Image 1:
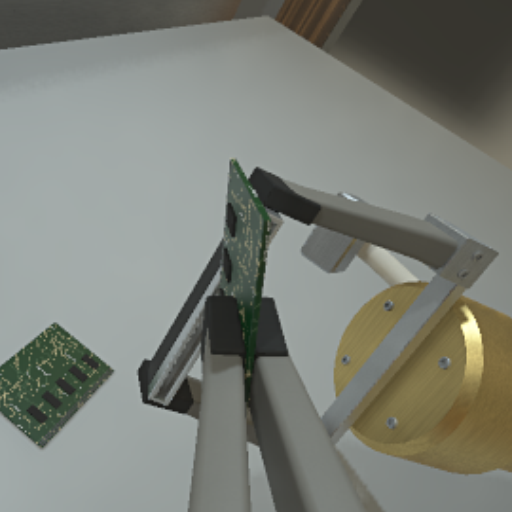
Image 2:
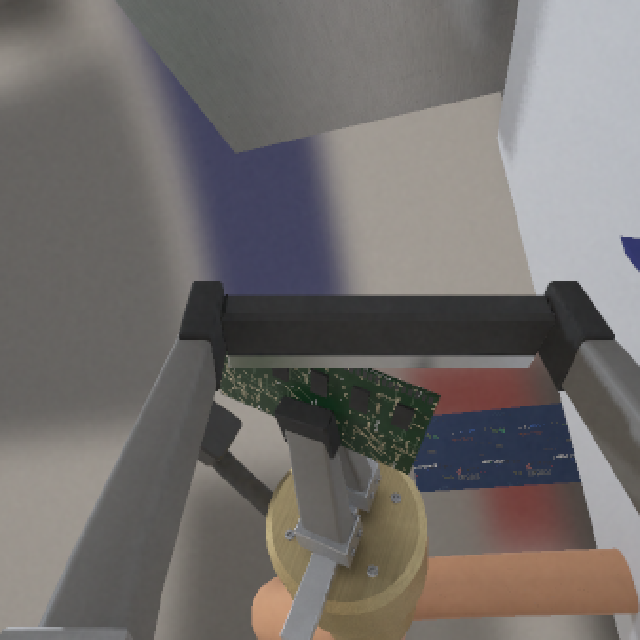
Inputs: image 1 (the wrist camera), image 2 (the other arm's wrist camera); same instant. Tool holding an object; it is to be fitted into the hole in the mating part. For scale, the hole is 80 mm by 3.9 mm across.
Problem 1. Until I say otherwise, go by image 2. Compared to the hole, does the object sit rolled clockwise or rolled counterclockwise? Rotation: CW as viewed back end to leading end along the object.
counterclockwise
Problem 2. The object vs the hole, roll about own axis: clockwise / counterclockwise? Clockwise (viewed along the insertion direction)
counterclockwise
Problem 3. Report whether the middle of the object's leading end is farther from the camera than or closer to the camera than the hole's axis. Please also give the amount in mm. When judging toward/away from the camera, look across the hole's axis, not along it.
farther, 3 mm
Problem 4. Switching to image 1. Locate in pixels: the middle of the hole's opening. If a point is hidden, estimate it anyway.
(210, 317)
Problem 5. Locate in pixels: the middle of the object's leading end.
(222, 275)
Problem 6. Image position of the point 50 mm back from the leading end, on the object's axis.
(244, 364)
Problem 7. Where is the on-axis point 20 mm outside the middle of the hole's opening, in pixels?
(215, 349)
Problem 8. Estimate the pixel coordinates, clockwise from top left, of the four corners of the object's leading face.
(229, 163), (234, 163), (216, 367), (212, 367)
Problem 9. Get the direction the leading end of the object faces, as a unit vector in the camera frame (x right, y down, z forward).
[0.02, -0.42, 0.91]
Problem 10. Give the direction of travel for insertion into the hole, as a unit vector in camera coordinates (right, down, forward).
[0.02, -0.42, 0.91]
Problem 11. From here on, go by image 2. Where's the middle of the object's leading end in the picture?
(313, 348)
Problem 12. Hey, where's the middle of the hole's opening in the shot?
(377, 356)
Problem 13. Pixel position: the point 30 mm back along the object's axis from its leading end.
(311, 397)
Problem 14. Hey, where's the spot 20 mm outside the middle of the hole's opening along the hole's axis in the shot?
(370, 391)
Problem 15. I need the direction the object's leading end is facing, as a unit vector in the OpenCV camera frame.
[0.00, -0.69, -0.73]
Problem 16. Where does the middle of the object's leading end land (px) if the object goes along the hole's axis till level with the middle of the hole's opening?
(313, 339)
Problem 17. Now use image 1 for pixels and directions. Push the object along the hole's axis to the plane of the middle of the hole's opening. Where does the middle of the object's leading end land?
(221, 269)
